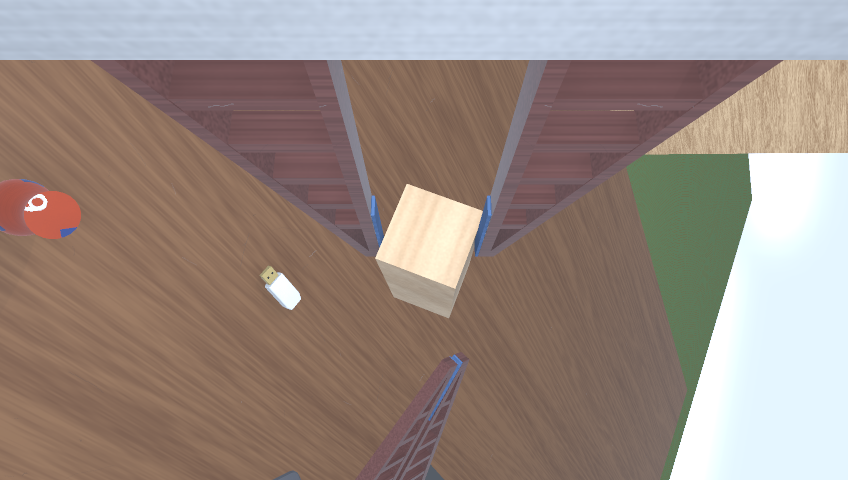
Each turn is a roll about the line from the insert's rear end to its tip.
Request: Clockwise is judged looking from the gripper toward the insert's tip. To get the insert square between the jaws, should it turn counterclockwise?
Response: yes
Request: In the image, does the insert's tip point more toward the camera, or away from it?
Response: away
